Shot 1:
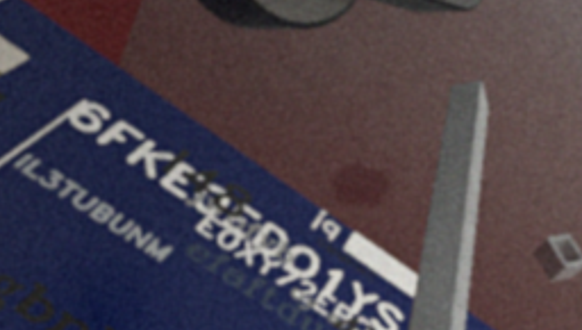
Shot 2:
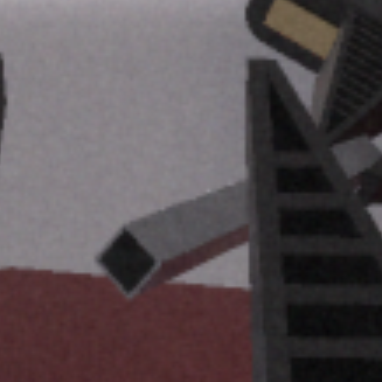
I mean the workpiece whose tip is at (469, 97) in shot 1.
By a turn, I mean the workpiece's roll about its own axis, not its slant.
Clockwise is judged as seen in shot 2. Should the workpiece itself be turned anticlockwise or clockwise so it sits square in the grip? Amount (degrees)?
Anticlockwise, 13.4 deg
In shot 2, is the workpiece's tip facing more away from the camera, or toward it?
Toward
